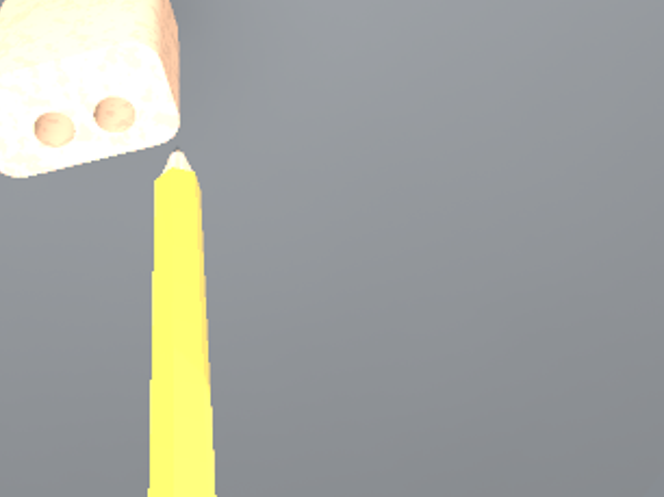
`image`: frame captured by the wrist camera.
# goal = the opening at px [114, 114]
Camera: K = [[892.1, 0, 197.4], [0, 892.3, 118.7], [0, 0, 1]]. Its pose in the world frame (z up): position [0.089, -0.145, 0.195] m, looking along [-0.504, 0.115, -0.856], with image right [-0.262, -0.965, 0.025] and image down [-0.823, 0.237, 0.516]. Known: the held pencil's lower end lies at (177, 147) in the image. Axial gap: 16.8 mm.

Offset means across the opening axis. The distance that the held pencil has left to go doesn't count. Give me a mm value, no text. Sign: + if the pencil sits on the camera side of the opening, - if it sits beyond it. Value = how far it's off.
3.6

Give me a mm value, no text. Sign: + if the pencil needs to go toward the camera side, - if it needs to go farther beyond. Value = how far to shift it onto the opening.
-3.6

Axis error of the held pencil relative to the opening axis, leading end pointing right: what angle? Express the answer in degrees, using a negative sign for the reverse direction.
0

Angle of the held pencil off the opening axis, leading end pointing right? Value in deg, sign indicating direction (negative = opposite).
0

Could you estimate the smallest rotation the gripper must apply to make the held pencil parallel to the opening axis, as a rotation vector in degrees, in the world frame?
[0, 2, 0]

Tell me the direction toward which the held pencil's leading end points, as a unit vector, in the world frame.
[0.03, -0.01, -1.00]

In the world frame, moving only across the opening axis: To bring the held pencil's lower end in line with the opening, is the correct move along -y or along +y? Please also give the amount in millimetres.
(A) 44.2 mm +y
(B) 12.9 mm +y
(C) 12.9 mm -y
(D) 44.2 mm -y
B

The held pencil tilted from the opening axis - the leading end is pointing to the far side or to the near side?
near side

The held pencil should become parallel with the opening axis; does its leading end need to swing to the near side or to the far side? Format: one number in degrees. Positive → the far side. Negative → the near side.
2
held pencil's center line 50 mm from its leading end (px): (180, 354)
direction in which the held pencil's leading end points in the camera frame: [-0.03, -0.54, 0.84]
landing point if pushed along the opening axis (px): (176, 102)
